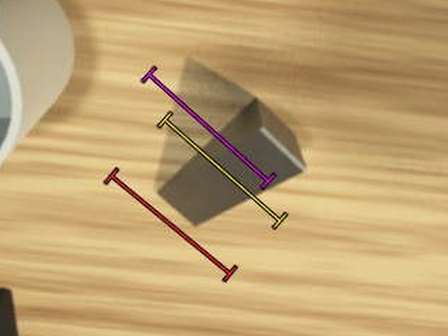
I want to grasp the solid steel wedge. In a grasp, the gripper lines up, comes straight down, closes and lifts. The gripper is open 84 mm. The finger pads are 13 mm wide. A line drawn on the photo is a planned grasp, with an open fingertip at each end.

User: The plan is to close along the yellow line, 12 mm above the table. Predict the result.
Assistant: It's held firmly, and lifts cleanly.
